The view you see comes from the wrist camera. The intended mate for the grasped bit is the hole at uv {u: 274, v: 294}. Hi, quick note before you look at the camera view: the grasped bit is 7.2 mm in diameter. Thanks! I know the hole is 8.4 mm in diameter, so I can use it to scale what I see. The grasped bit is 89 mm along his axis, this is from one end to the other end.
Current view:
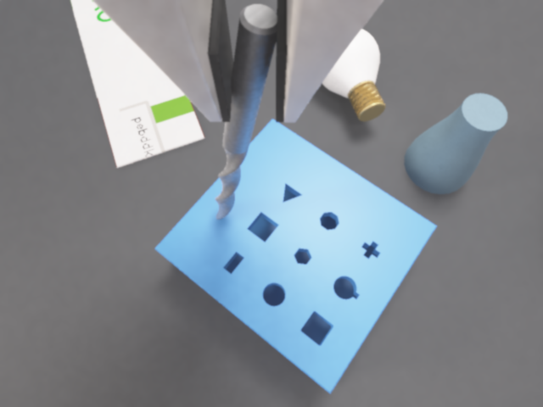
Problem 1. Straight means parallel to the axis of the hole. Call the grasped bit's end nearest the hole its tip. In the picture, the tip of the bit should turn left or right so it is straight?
right
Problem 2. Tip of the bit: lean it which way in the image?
Right
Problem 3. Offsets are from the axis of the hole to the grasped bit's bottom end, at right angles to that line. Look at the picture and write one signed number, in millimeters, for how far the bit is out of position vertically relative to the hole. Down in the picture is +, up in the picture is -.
-31.1 mm
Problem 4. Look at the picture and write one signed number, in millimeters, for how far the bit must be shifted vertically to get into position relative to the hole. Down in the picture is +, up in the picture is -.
+31.1 mm
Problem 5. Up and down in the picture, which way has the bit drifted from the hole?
Up
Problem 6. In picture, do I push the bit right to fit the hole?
Yes
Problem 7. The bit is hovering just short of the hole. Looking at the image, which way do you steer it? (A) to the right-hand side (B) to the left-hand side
A
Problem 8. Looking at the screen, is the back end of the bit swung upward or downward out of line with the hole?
upward
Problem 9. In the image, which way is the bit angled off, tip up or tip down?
Tip down
